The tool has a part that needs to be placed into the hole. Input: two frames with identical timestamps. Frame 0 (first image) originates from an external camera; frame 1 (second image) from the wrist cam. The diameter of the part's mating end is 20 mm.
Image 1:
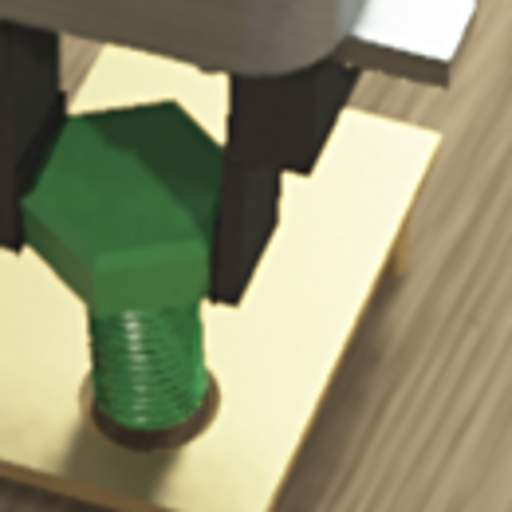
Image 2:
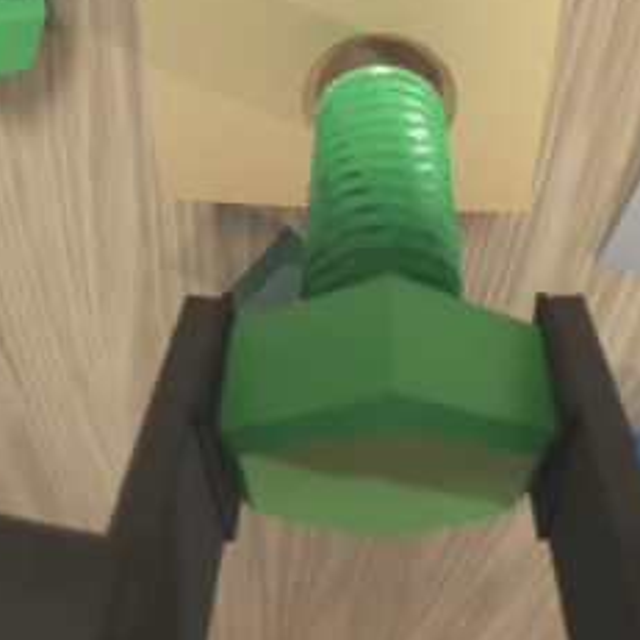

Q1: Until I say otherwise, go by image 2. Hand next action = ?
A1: Swing the part's rear end 8 deg nearer to the camera, pivoting on its leading end. Then push it straight in.
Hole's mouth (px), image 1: [149, 397]
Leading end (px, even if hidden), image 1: [150, 384]
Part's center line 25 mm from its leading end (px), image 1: [143, 301]
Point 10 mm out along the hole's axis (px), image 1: [149, 359]
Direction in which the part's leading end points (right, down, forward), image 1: [-0.01, 0.48, 0.88]
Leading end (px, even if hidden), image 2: [379, 114]
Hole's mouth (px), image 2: [379, 103]
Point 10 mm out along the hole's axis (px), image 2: [379, 138]
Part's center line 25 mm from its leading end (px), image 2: [381, 236]
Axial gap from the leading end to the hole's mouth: 3.4 mm
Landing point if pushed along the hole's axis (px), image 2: [379, 103]
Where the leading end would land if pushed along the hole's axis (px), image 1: [150, 397]
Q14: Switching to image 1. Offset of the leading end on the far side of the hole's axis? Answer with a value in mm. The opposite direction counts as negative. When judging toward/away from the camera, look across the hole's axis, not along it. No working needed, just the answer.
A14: +0.1
